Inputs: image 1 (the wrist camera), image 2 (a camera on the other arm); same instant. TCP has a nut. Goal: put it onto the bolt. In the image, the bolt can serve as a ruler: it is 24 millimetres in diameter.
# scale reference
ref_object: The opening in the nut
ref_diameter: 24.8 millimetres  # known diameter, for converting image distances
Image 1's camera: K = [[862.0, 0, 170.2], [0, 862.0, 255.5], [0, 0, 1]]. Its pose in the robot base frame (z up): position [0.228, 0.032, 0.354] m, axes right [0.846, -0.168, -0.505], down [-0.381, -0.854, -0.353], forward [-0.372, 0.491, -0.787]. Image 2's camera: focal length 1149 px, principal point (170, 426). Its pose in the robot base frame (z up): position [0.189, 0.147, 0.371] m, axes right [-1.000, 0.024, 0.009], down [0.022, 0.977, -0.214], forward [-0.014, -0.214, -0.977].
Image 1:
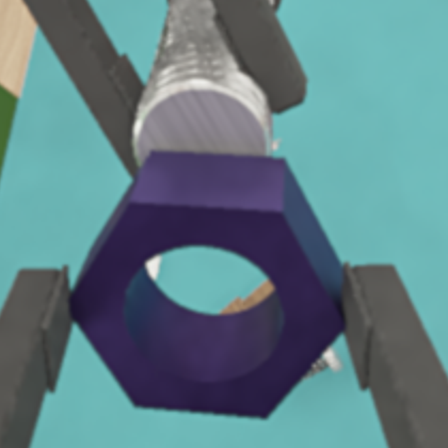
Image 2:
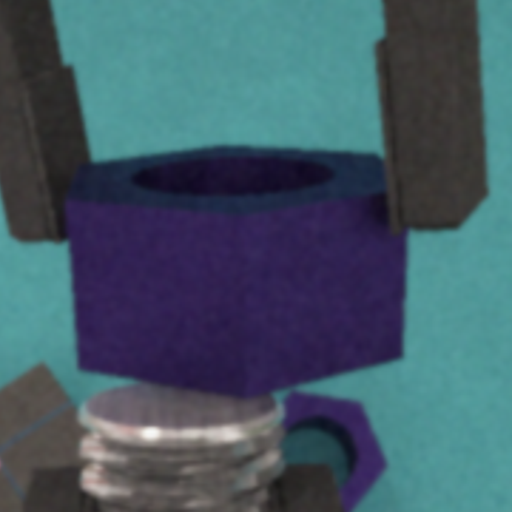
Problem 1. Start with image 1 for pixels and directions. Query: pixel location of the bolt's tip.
(201, 148)

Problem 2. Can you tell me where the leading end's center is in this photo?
(214, 254)

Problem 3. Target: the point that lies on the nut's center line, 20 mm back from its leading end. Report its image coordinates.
(202, 316)

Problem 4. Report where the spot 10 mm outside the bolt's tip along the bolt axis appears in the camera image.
(197, 178)

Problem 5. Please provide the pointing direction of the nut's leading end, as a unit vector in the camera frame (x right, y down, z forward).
[0.14, -0.48, 0.86]

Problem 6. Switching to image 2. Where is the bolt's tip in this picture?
(181, 402)

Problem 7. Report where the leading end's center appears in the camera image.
(235, 336)

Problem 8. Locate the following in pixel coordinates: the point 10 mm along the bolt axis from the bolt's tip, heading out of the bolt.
(179, 315)

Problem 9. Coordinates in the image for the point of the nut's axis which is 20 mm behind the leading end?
(232, 178)

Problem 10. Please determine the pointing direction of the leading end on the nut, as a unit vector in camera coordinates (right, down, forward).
[0.04, 0.92, 0.39]

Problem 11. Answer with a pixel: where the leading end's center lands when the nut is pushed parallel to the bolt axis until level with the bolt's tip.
(235, 365)

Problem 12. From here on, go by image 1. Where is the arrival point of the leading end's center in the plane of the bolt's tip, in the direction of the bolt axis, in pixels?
(215, 241)

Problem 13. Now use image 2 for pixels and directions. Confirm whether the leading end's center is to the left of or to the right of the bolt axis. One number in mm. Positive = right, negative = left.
6.5

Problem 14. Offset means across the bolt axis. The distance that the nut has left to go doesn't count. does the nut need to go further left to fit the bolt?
yes

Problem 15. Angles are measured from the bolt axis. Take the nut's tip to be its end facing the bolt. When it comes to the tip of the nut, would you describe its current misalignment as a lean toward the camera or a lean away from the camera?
Away

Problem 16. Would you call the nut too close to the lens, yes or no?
No

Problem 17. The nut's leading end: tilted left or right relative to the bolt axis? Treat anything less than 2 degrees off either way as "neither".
neither

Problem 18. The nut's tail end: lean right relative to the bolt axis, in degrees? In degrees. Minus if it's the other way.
-1

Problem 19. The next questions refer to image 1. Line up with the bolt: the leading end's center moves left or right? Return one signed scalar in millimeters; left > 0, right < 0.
4.3

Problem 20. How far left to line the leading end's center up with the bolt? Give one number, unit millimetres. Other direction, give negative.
4.3
